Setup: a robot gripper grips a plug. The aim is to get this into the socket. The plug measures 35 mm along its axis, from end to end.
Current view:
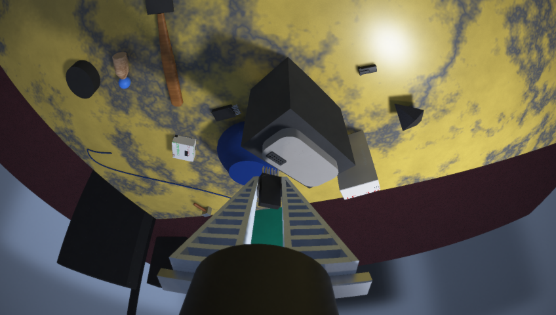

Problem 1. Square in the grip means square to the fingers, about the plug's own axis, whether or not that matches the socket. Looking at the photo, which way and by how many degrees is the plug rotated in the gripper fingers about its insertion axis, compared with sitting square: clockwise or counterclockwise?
clockwise, 23°

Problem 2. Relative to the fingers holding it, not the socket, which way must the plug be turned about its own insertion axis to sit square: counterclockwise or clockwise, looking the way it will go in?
Counterclockwise

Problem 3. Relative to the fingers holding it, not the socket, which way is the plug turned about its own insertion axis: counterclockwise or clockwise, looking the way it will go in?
Clockwise

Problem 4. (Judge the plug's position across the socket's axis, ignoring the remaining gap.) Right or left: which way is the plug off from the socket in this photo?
It's off to the left.

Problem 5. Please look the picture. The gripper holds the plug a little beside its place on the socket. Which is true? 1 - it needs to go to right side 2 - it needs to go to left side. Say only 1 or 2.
1

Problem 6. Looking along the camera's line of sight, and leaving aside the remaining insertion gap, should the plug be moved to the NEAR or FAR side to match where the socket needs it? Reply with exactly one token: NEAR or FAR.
NEAR

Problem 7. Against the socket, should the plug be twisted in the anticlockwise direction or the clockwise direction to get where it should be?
clockwise
